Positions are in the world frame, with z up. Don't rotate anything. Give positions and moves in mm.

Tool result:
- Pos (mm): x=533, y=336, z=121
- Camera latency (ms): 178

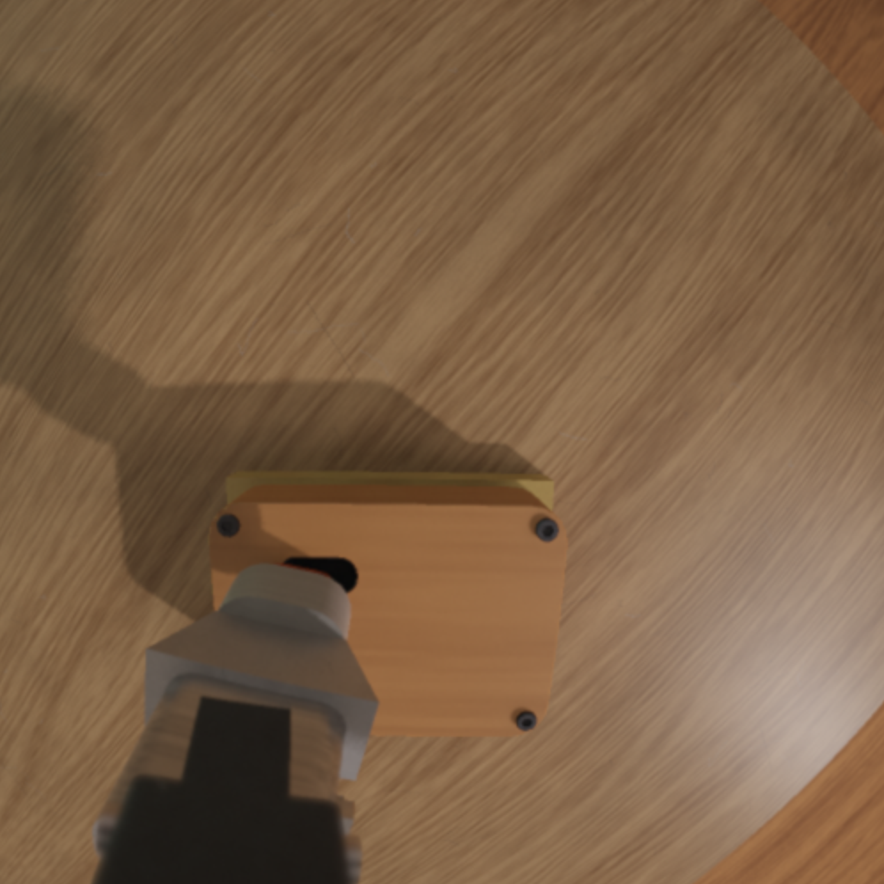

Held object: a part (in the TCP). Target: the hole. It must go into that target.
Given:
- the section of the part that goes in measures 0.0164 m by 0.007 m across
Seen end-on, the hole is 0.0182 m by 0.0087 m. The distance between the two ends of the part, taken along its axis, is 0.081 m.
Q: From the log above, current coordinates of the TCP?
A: x=533, y=336, z=121
